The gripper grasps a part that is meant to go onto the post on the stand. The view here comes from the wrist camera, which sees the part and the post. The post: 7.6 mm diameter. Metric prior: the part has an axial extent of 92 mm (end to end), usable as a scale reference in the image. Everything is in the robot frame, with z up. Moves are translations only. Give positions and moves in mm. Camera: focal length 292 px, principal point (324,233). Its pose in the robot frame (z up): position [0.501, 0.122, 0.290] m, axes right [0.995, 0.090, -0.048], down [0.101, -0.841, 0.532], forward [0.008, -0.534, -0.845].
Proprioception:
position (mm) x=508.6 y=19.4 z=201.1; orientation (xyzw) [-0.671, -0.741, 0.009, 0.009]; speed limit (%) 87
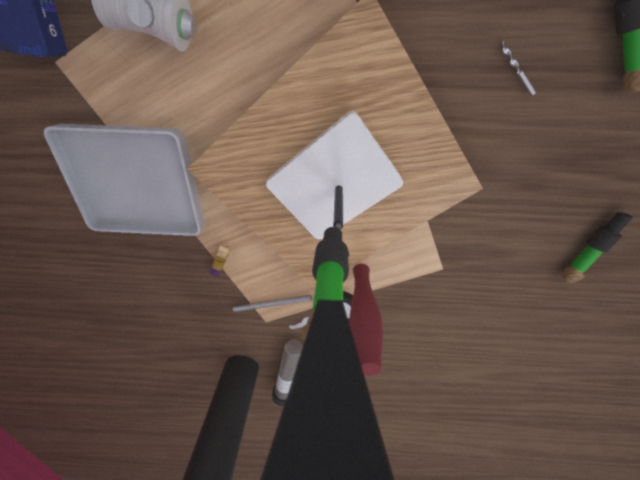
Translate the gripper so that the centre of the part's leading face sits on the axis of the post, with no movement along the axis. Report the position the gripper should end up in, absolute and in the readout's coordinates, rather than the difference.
x=512.1 y=19.7 z=201.1
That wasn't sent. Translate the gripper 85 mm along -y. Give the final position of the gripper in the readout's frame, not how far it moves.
x=508.6 y=-65.6 z=201.1
